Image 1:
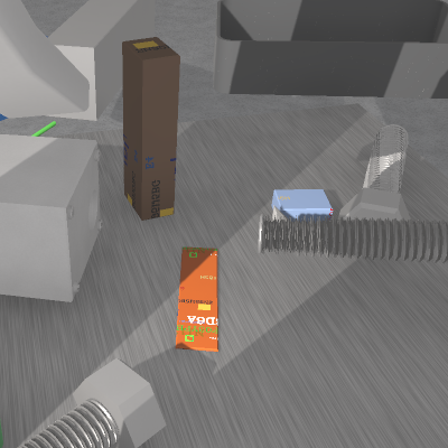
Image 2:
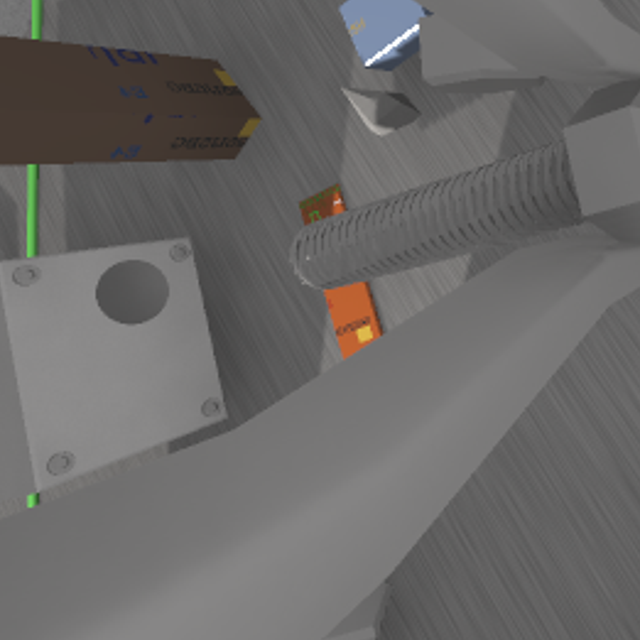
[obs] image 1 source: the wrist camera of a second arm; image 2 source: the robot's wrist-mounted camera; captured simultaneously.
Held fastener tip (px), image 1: [259, 233]
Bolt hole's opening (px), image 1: [93, 210]
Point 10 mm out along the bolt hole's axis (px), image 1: [112, 212]
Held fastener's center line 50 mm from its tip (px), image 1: [370, 238]
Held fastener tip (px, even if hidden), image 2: [322, 255]
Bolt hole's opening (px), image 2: [133, 291]
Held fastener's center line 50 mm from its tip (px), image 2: [451, 217]
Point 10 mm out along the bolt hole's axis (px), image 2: [153, 284]
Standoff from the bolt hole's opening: 84.3 mm
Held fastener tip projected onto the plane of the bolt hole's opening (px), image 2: [137, 318]
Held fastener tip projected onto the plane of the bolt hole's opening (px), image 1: [89, 218]
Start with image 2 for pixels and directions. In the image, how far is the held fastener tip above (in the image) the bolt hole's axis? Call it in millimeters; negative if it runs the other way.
-8.7
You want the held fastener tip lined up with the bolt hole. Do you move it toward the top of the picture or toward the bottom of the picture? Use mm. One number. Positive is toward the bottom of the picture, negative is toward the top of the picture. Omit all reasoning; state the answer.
-8.7
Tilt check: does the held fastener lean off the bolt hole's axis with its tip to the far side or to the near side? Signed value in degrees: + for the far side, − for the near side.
+5
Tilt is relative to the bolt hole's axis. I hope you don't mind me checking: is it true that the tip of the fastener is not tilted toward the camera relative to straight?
Yes
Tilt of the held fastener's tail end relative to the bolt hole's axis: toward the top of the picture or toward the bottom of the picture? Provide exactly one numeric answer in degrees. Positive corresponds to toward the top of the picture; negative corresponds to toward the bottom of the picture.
-1
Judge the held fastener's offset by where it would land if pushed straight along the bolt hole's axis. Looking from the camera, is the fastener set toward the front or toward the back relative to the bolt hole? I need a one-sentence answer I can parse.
It is set toward the front.
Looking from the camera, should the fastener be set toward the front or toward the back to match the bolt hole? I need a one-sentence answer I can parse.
It should be set toward the back.
